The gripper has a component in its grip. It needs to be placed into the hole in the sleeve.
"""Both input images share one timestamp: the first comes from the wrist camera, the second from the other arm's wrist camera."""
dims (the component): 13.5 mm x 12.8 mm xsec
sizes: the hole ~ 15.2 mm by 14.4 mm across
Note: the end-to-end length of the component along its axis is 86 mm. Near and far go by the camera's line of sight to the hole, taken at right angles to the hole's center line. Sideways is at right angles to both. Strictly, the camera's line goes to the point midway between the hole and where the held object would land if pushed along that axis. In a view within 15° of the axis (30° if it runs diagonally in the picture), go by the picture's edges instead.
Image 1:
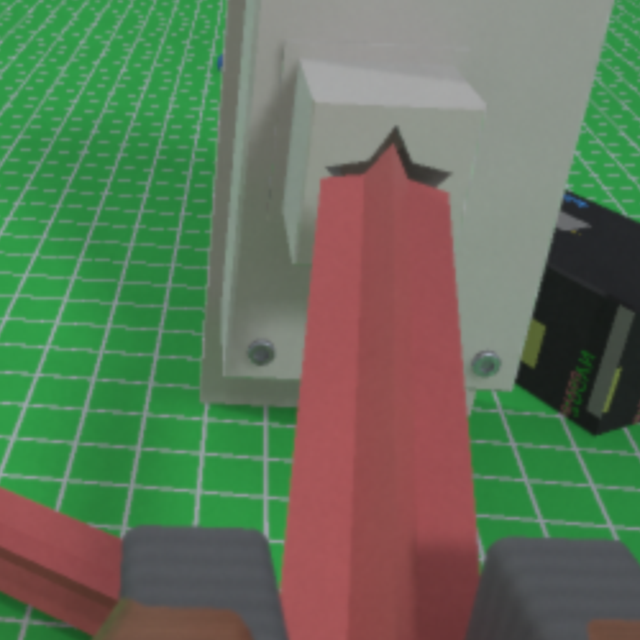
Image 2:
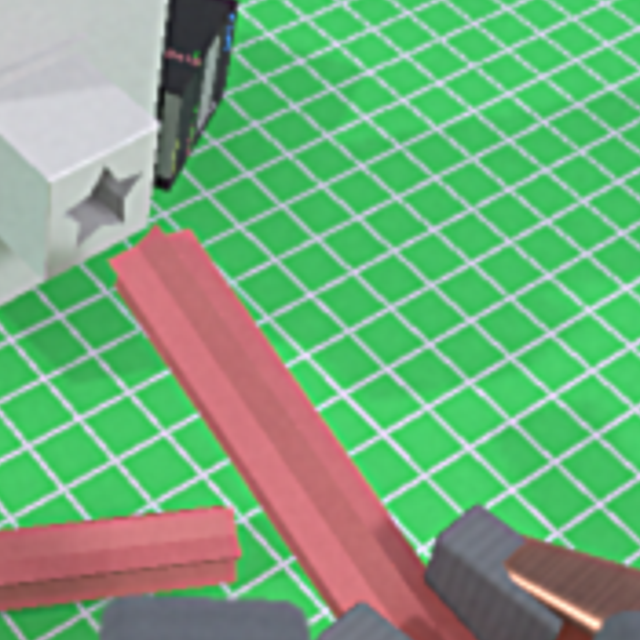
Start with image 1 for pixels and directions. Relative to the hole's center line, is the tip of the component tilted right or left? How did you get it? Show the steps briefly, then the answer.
Tip at (380, 203)
50 mm back along its center line: (376, 562)
If it were straight, that would be at (493, 477)
The difference has a component of 144.5 px left
At about 14.81 px/mm, that's 144.5 / 14.81 = 9.8 mm
Its back end leans asin(9.8 / 50) = 11° that way, so its tip points right
Final answer: right

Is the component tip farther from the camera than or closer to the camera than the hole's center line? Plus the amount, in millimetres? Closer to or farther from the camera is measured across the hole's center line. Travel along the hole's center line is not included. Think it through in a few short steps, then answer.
Image 1: tip at (380, 203), hole at (385, 190)
Image 2: tip at (146, 253), hole at (102, 205)
Let g be the gap along the axis, d the offset away from image 1's camera, and s the offset to the right in image 1
s ≈ -1.1 mm
In image 1 it looks 1.0 mm out along the axis: 0.38 g + 0.92 d + 0.01 s = 1.0
In image 2 it looks 9.0 mm out along the axis: 0.85 g + 0.53 d + 0.04 s = 9.0
Solving: g = 13.4 mm, d = -4.4 mm
Final answer: closer, 4.4 mm

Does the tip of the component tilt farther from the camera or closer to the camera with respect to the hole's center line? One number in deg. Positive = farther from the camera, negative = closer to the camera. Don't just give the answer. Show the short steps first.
Tip at (380, 203)
50 mm back along its center line: (376, 562)
If it were straight, that would be at (493, 477)
The difference has a component of 51.9 px farther from the camera
At about 11.4 px/mm, that's 51.9 / 11.4 = 4.6 mm
Its back end leans asin(4.6 / 50) = 5° that way, so its tip points closer to the camera
Final answer: -5

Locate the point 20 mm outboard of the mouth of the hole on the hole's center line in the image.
(415, 257)

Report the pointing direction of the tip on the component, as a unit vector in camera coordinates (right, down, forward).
[0.17, -0.66, 0.73]

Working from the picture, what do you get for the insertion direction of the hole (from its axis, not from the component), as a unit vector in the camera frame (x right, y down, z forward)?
[0.04, -0.53, 0.84]

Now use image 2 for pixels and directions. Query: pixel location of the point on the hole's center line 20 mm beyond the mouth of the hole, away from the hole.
(191, 288)

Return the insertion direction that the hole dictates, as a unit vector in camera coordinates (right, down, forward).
[-0.63, -0.65, 0.42]

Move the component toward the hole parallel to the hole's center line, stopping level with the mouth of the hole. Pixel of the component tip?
(86, 197)

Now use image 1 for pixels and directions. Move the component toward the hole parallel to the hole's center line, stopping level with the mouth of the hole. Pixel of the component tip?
(363, 162)
